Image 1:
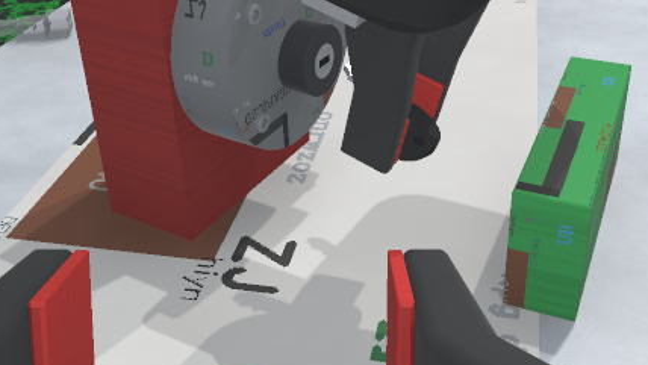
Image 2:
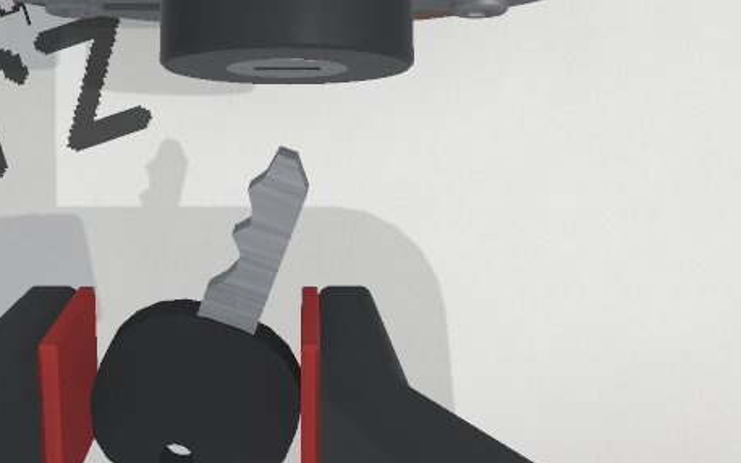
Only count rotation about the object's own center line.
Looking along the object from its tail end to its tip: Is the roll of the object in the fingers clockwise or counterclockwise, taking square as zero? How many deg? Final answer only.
counterclockwise, 4°
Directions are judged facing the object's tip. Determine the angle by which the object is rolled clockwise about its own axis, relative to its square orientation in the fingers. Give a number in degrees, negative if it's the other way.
4
